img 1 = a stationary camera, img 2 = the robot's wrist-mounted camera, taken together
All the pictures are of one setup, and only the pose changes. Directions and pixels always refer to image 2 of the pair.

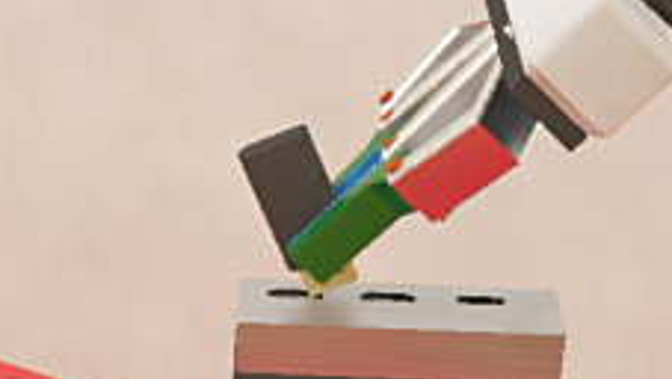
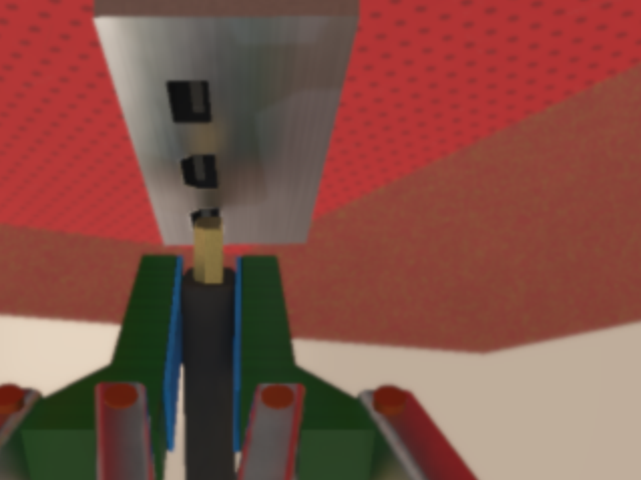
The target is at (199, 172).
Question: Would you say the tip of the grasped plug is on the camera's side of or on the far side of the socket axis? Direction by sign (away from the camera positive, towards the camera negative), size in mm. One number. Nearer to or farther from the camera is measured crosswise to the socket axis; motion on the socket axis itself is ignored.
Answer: 14.3
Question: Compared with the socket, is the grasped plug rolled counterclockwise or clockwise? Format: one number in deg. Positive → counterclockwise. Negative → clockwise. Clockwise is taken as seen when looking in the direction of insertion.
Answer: 0

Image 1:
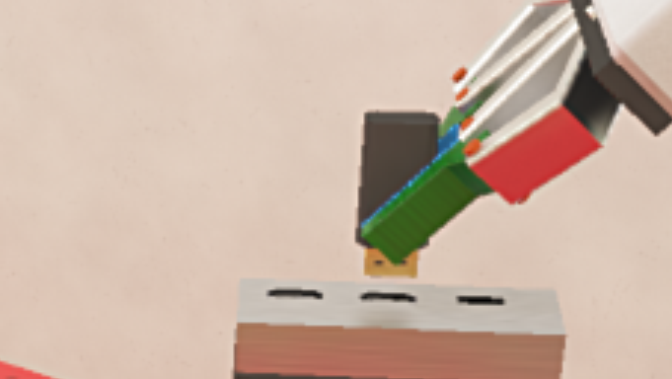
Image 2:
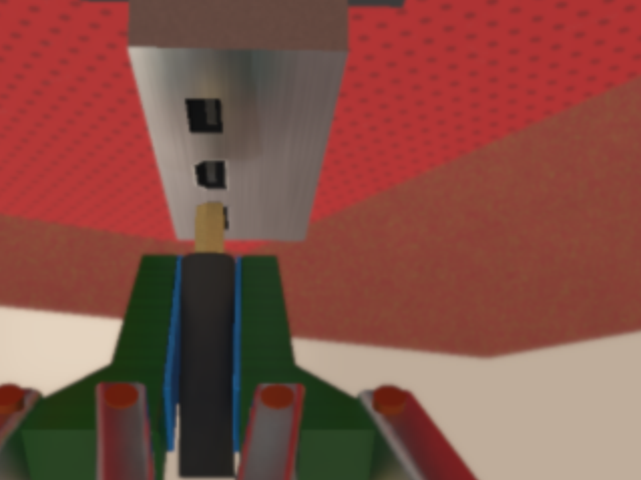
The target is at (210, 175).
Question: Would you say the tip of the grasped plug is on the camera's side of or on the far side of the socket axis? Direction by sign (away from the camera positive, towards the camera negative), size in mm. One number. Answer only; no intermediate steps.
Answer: 0.0
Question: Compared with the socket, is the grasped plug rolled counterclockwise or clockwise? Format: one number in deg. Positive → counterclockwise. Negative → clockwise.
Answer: 0
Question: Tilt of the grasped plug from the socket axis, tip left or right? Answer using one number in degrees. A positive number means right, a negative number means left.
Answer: 0
